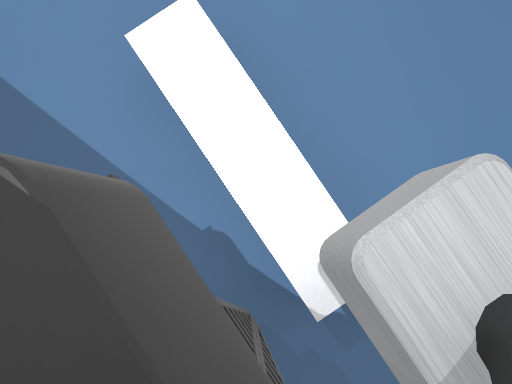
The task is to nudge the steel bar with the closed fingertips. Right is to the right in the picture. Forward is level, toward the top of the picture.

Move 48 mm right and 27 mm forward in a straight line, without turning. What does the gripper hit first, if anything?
The steel bar
